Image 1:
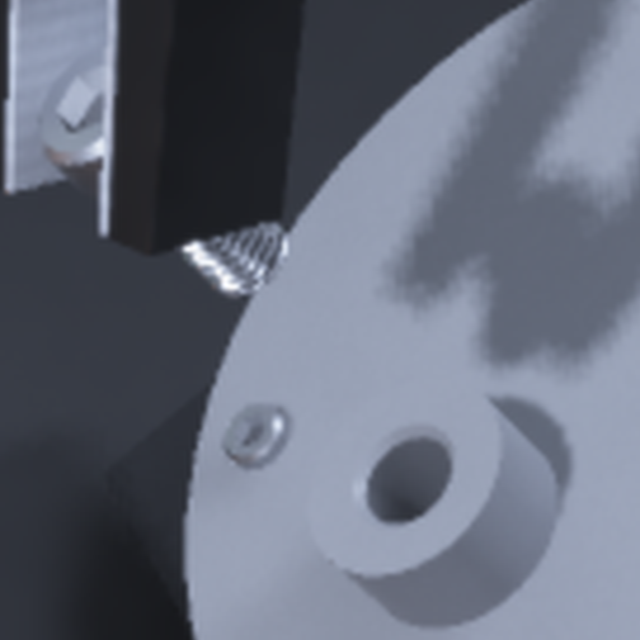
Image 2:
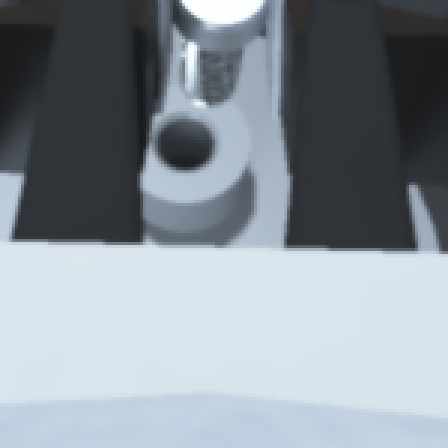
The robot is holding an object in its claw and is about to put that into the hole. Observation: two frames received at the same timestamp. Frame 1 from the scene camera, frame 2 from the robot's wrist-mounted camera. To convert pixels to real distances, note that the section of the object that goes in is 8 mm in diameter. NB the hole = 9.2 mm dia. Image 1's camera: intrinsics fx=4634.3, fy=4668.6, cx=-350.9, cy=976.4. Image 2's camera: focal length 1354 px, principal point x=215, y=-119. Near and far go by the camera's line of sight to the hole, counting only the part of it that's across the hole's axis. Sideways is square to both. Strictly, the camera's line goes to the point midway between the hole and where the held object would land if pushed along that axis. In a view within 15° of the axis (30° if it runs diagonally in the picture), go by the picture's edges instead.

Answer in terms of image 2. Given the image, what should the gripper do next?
Swing the object's tail end 3 degrees to the left, pivoting on its tip. Shift the object 3.1 mm to the left and 5.6 mm away from the viewer. Then guide it straight in.
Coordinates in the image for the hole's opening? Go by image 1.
x=403, y=476
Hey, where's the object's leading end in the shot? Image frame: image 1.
x=252, y=261
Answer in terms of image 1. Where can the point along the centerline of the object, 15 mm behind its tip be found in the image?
x=161, y=169
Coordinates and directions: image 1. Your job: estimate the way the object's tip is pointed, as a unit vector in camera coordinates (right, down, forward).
[0.62, 0.44, 0.65]
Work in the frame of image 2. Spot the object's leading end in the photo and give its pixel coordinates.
x=208, y=82
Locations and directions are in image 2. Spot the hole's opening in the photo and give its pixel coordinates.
x=185, y=141
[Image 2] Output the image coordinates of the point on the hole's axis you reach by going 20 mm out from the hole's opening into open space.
x=186, y=79
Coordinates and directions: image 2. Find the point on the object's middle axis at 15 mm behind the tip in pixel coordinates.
x=216, y=28
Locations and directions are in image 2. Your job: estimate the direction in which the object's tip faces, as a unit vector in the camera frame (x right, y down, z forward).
[-0.07, 0.58, 0.81]
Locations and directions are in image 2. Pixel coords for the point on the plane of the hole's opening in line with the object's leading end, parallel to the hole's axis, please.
x=204, y=175
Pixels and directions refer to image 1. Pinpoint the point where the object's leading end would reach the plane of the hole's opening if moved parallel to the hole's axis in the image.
x=414, y=416
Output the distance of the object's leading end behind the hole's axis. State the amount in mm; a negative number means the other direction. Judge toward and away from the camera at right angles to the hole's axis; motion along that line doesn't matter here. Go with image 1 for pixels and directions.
+4.3
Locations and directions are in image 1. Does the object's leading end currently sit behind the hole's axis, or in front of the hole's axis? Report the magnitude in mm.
4.3 mm behind
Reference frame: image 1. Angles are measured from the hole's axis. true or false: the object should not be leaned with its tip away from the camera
false
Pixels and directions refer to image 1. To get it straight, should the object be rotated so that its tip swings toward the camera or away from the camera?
Away from the camera
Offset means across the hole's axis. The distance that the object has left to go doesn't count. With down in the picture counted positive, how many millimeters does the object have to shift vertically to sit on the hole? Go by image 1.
4.7 mm
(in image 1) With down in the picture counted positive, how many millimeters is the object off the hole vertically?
-4.7 mm
